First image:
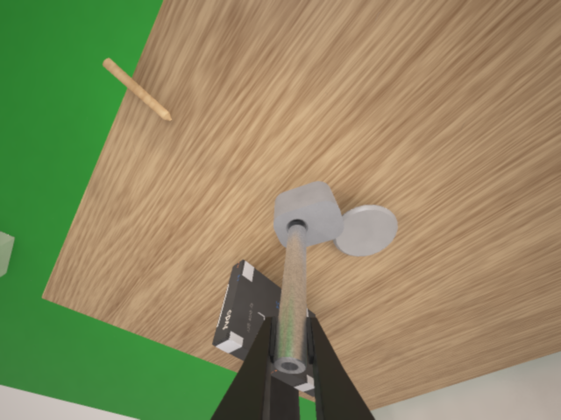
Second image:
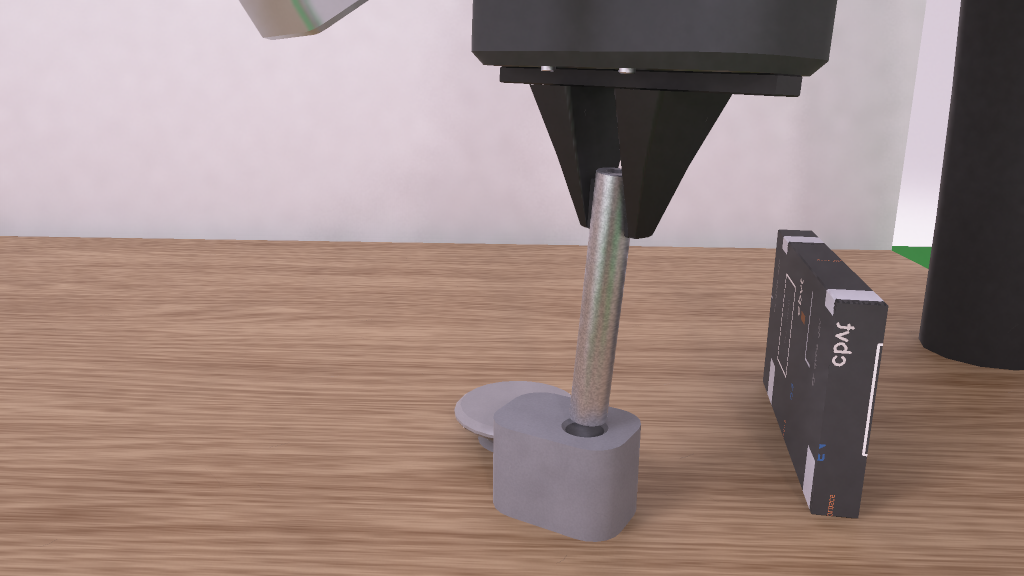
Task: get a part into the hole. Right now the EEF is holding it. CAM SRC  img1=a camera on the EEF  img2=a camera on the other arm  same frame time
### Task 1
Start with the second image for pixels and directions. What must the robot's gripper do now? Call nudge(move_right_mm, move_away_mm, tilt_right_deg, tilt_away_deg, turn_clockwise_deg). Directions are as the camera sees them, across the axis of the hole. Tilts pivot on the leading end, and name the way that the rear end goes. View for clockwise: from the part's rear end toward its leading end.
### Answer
nudge(-1.0, -1.1, -4, 3, 0)
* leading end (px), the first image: [297, 232]
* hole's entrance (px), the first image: [297, 227]
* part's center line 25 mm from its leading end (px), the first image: [296, 254]
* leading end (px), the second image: [587, 416]
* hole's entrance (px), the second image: [584, 426]
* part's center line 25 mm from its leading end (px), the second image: [595, 356]
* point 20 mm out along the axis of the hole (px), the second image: [586, 377]
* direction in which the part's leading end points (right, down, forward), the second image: [-0.07, 0.94, 0.33]
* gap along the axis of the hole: 3.6 mm
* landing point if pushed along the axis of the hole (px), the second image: [587, 425]
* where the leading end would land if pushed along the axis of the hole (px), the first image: [297, 229]

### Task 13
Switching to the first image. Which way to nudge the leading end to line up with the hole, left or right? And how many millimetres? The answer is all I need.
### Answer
0.2 mm right
